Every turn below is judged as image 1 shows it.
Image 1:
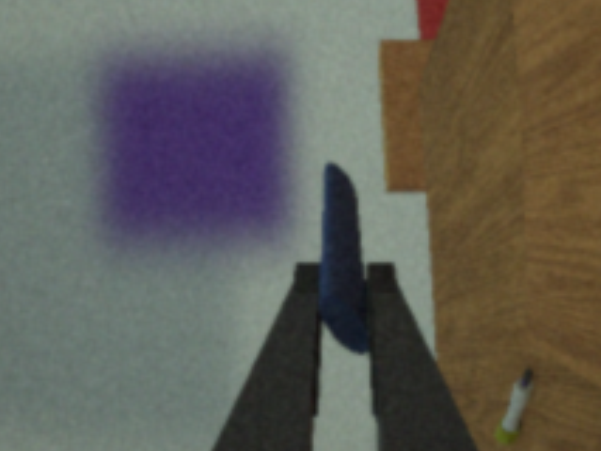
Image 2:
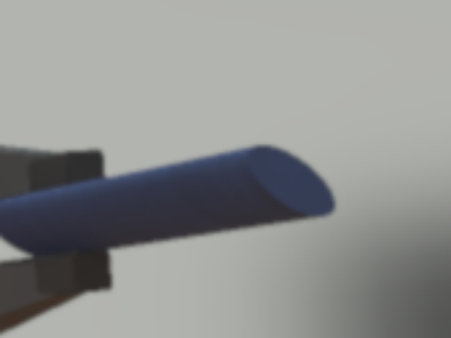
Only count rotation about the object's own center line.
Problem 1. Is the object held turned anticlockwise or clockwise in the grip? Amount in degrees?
Anticlockwise, 29.5°
